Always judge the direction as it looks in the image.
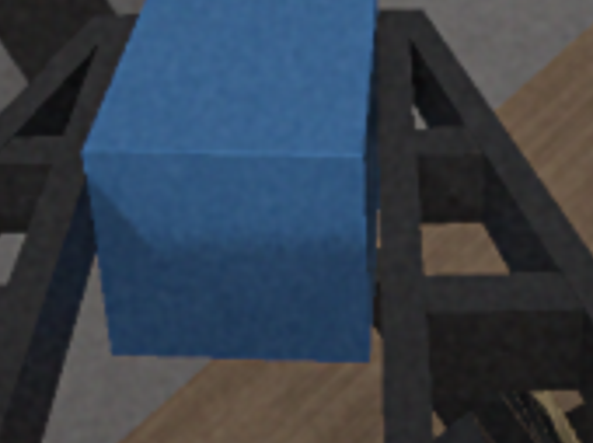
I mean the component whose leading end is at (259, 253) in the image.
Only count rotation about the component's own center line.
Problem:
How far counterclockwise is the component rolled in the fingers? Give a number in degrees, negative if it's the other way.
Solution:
-3.3

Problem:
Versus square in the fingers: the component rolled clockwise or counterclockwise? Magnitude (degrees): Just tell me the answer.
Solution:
clockwise, 3.3 degrees
